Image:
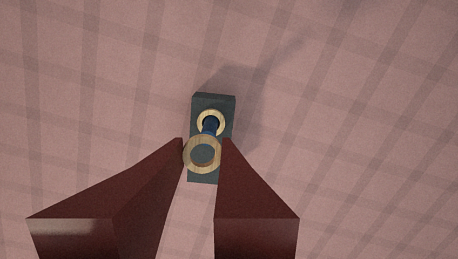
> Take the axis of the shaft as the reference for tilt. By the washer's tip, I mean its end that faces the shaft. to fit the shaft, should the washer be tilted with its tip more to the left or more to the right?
right
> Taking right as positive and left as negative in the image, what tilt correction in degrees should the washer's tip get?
10°
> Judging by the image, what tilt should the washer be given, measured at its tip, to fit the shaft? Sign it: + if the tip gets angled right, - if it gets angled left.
10°
